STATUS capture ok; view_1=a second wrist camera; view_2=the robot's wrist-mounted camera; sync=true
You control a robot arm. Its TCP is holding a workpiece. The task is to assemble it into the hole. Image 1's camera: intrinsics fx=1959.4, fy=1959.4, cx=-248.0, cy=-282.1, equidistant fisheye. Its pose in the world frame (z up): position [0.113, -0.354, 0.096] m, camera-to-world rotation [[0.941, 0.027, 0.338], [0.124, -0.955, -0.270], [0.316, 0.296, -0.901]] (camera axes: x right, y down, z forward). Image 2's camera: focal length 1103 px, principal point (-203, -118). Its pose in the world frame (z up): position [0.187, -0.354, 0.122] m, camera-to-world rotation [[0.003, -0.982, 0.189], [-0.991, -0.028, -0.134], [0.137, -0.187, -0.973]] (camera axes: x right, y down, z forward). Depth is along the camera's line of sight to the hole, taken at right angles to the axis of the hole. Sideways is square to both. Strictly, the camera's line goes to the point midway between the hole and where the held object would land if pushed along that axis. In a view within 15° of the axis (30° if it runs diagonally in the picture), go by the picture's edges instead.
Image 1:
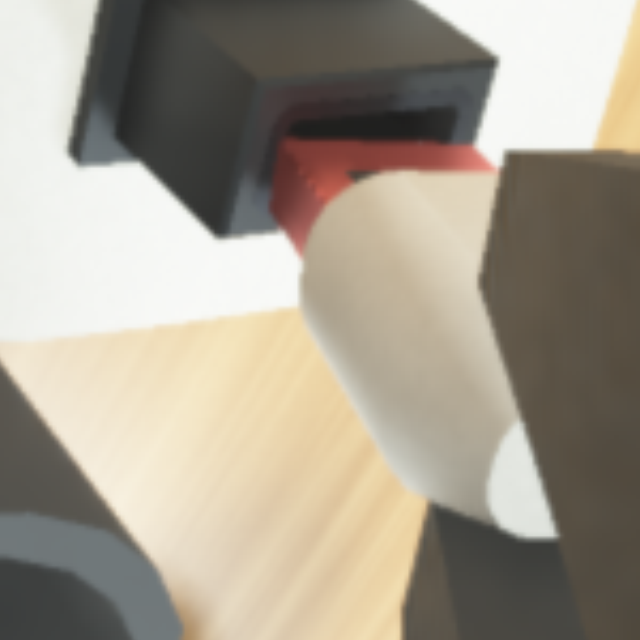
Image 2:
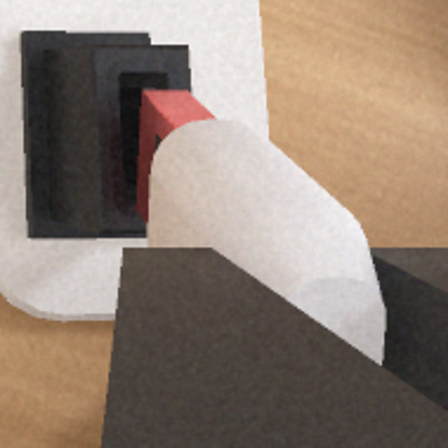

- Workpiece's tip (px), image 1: (373, 178)
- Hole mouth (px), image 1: (367, 151)
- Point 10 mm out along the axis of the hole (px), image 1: (469, 237)
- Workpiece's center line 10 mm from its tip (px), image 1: (429, 247)
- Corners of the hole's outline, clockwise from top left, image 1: (289, 120), (461, 103), (439, 179), (268, 200)
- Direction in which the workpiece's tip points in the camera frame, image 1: [0.00, -0.15, 0.99]
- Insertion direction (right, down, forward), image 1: [-0.32, -0.30, 0.90]
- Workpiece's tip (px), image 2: (161, 150)
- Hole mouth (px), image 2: (146, 137)
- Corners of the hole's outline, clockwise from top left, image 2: (117, 71), (167, 71), (175, 205), (124, 205)
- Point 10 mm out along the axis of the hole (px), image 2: (197, 142)
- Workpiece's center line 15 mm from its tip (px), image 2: (222, 222)
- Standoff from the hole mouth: 2.3 mm
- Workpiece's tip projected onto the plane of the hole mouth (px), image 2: (150, 149)
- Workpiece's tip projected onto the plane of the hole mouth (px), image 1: (350, 159)

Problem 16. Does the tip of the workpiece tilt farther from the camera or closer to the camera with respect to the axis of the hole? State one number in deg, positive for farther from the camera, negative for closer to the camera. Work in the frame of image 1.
20

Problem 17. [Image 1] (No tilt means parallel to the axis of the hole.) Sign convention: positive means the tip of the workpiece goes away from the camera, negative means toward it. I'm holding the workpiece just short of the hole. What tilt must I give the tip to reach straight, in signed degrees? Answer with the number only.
-20

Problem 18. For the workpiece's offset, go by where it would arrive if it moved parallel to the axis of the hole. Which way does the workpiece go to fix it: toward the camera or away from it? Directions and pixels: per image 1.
Away from the camera, 0.7 mm.

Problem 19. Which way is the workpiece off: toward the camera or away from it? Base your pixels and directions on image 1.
Toward the camera, 0.7 mm.

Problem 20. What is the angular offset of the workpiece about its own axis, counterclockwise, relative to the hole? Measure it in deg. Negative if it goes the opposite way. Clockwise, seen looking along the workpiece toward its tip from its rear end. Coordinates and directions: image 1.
1

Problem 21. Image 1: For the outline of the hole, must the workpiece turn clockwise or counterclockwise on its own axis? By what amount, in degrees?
1 degree clockwise
